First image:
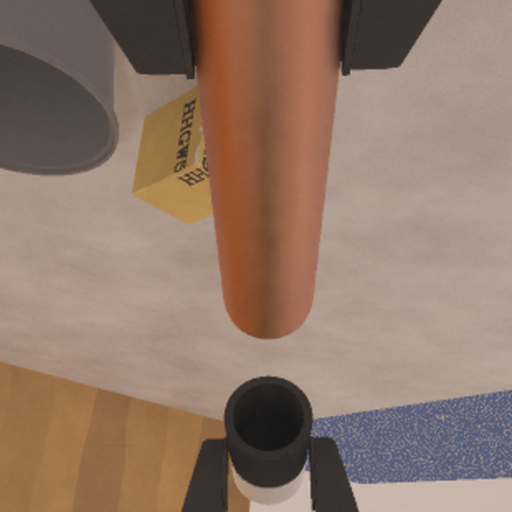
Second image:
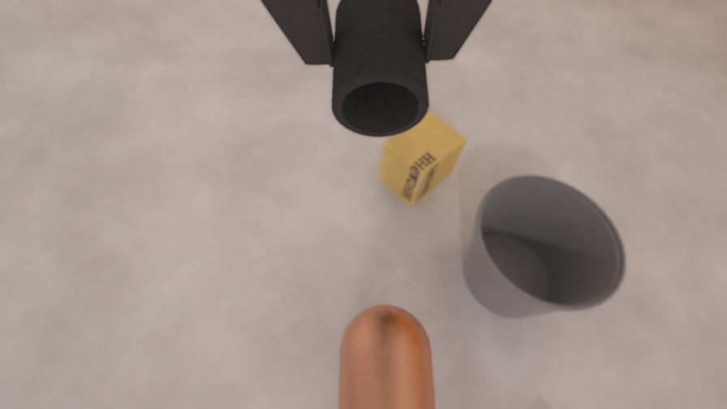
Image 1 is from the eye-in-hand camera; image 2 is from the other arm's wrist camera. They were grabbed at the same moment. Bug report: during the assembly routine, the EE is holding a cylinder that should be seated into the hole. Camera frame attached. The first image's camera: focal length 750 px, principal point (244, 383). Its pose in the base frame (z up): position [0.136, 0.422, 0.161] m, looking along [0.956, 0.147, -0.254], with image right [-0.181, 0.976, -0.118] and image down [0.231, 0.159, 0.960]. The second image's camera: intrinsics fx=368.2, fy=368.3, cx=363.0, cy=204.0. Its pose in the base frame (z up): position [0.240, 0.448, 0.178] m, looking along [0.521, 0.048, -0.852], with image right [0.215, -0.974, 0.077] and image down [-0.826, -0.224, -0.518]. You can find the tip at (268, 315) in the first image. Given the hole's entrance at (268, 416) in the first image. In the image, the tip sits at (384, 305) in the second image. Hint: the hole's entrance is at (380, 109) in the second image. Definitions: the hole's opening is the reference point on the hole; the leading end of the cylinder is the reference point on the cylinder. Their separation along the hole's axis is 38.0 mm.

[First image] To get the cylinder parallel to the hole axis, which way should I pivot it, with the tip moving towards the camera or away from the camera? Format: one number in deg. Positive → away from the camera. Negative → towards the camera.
0

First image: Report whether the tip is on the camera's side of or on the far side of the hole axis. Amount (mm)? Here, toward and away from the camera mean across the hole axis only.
far side, 5.8 mm

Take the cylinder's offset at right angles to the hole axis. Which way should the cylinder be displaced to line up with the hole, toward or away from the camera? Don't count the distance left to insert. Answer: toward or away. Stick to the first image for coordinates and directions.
toward
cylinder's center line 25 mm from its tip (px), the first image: (268, 237)
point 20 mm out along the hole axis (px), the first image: (268, 383)
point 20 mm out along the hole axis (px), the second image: (382, 198)
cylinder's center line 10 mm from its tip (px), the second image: (385, 368)
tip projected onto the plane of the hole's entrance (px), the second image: (379, 127)
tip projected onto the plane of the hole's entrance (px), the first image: (268, 392)

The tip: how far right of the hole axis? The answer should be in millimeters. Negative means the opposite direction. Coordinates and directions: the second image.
-0.2
